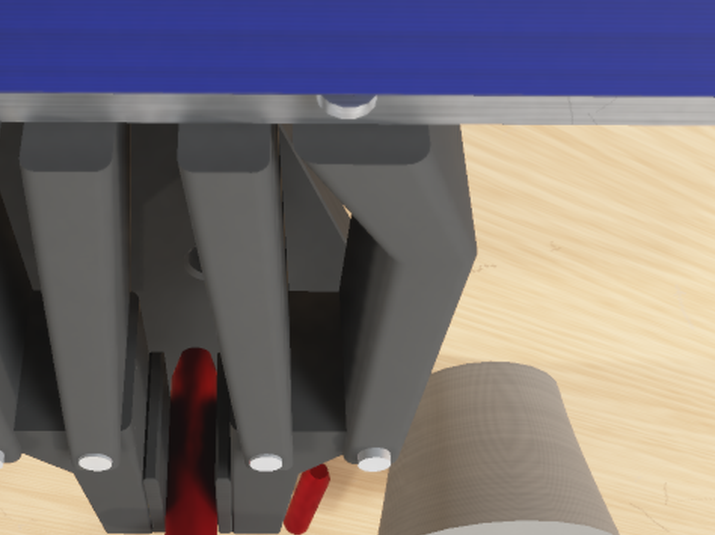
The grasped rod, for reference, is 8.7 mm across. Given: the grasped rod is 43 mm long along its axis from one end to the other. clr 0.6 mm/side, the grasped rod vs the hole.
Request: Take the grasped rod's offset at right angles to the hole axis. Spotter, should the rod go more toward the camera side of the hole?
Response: Yes
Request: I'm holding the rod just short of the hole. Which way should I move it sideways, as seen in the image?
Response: Right.
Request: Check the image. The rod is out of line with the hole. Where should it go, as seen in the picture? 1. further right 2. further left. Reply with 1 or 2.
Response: 1
